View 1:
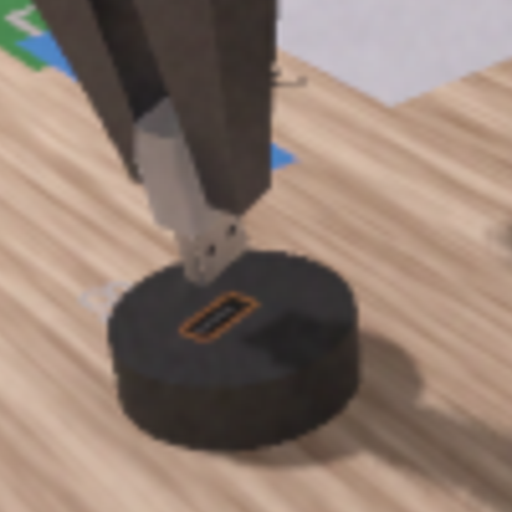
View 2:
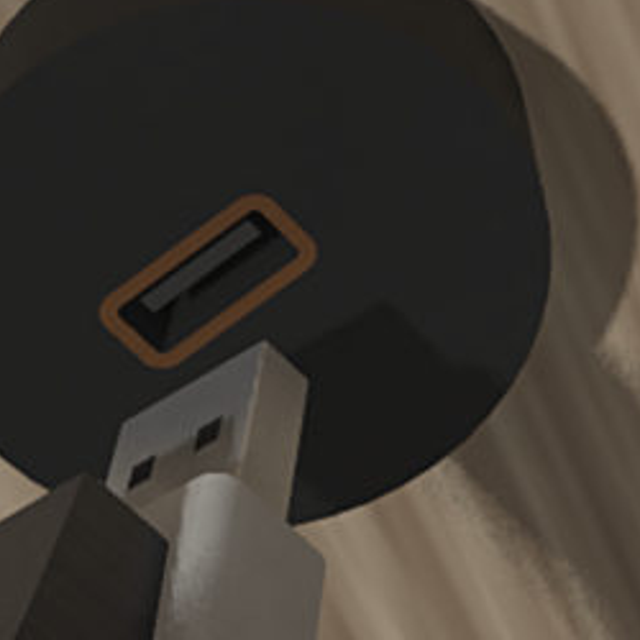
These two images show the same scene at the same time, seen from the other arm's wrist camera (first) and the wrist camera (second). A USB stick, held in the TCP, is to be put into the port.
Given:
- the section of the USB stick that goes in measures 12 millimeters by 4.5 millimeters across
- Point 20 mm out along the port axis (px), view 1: (205, 215)
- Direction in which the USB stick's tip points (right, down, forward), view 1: [0.19, 0.69, 0.70]
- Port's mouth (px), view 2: (208, 282)
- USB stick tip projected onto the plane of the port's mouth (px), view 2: (224, 290)
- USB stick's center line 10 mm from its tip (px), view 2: (185, 536)
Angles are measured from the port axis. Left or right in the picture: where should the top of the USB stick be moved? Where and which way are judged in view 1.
Right
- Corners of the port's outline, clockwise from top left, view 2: (113, 311), (255, 206), (303, 253), (162, 356)
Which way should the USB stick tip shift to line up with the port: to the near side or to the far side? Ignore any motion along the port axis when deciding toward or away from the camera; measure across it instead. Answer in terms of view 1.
Far side
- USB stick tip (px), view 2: (215, 400)
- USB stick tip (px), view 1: (218, 263)
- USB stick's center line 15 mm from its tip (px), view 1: (199, 192)
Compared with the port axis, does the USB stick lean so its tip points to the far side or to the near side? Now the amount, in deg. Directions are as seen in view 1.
Far side, 7°
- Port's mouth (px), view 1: (218, 317)
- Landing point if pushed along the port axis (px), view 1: (225, 318)
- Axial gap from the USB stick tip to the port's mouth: 11.0 mm
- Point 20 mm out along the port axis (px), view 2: (188, 498)
